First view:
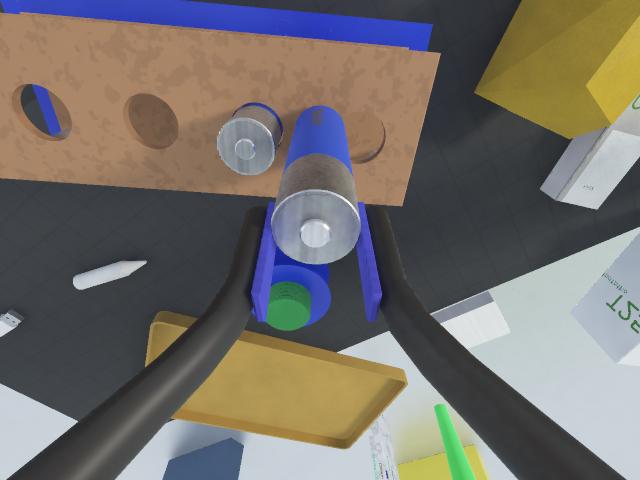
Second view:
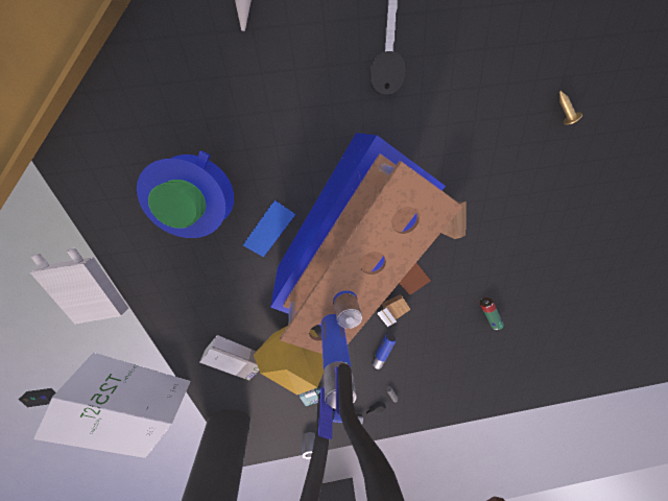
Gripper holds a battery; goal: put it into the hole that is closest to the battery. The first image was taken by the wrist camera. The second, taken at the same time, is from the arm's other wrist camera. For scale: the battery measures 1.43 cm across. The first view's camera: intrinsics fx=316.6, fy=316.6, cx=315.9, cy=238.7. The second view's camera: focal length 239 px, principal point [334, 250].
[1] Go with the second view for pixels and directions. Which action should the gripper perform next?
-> Tilt the battery's back end 3° away from the camera, pivoting on its tip. Shift the battery 8 mm left and 9 mm away from the camera. Then push it straight in.
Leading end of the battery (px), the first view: [319, 131]
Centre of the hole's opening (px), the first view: [359, 138]
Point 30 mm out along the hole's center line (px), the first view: [375, 178]
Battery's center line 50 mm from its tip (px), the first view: [315, 231]
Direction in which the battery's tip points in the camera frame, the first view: [0.02, -0.59, 0.81]
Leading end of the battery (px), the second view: [332, 322]
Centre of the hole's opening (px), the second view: [320, 332]
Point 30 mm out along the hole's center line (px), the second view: [324, 374]
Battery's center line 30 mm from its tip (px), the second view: [336, 362]
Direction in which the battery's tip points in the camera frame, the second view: [-0.09, -0.42, 0.90]
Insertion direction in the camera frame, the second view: [-0.12, -0.46, 0.88]
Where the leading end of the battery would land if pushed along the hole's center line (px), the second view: [331, 321]
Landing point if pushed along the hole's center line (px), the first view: [319, 130]

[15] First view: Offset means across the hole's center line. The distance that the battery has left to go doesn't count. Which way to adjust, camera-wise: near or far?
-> Far.

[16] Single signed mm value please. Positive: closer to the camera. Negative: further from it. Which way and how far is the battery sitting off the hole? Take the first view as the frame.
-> 5
